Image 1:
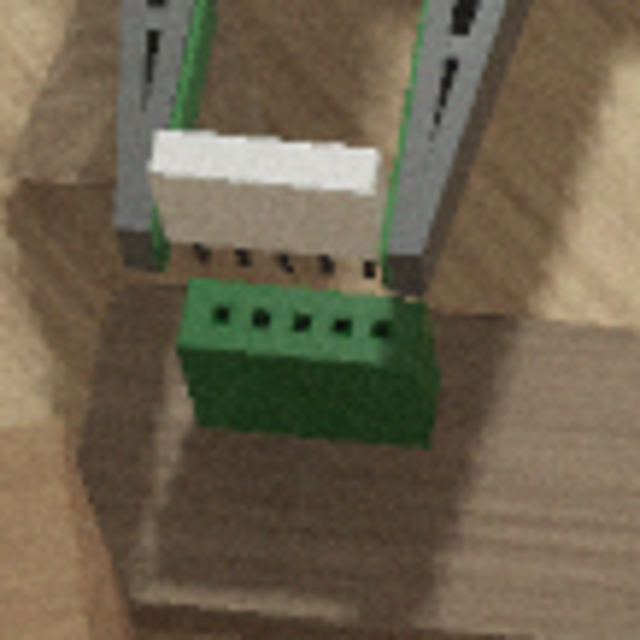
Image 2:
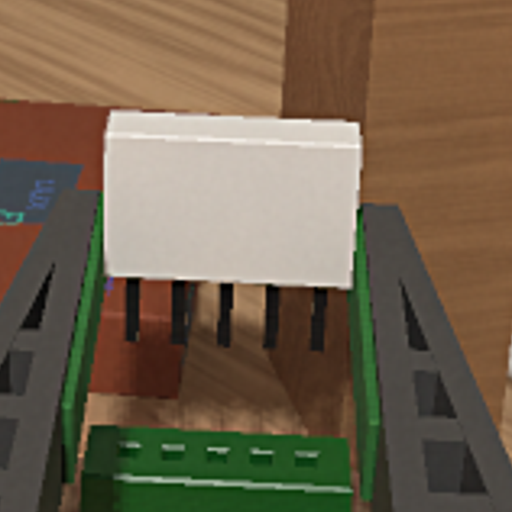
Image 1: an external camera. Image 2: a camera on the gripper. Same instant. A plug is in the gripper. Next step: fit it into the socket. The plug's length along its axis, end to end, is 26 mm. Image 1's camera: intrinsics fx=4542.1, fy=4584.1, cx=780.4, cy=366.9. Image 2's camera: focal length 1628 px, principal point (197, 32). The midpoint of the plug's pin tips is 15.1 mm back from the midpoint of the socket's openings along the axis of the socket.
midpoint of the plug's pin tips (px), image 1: (287, 265)
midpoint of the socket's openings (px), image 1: (301, 322)
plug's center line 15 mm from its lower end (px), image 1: (274, 207)
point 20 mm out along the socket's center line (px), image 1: (284, 248)
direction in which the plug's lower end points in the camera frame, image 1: [0.01, 0.44, 0.90]
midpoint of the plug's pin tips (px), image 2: (223, 343)
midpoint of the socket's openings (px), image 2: (217, 455)
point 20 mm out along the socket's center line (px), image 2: (224, 304)
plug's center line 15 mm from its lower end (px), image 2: (229, 223)
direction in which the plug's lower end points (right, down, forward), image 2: [-0.03, 0.93, 0.37]
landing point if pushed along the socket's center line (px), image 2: (218, 456)
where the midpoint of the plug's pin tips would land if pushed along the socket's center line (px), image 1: (300, 321)

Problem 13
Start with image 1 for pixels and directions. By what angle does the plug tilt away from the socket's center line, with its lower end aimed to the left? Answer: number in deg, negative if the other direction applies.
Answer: 0

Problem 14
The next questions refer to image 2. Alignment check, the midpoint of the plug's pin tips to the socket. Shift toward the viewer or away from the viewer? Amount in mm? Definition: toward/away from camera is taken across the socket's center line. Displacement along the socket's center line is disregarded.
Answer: 0.2 mm away
